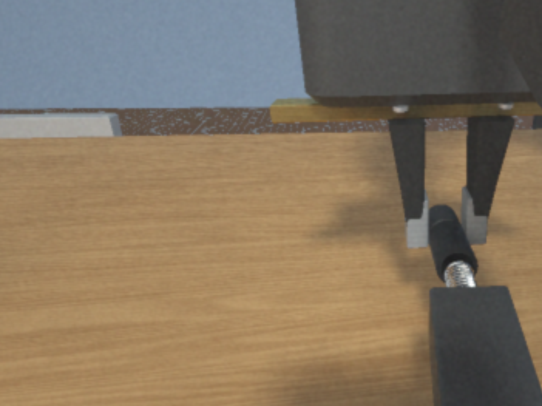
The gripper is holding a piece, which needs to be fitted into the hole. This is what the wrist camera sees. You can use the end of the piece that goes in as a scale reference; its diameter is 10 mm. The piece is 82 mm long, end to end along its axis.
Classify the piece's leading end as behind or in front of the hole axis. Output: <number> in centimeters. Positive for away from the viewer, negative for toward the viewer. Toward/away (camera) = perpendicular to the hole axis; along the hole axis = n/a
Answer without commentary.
0.20
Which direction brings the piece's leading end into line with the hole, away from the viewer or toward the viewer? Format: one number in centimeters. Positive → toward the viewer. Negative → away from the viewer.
0.20
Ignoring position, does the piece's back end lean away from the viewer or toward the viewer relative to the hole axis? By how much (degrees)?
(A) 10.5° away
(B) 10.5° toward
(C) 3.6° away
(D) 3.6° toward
C
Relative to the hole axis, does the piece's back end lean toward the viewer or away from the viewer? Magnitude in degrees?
3.6° away
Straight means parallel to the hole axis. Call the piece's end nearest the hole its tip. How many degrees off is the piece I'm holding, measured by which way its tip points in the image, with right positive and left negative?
5.1°
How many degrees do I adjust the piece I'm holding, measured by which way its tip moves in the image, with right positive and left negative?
-5.1°
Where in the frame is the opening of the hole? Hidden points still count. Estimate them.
x=457, y=267
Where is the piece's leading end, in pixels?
x=458, y=273
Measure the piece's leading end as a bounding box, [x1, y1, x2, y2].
[444, 261, 473, 284]
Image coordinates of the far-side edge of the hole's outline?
x=461, y=280
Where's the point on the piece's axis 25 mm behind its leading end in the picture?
x=468, y=322
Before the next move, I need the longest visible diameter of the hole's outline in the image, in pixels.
32
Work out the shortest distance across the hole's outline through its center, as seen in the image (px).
28
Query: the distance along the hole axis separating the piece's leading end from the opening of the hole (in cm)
0.06
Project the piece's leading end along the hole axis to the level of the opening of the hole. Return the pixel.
x=458, y=272
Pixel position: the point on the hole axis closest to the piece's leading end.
x=457, y=268
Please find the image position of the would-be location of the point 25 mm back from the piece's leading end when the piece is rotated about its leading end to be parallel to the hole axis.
x=474, y=315
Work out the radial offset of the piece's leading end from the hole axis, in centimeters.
0.20
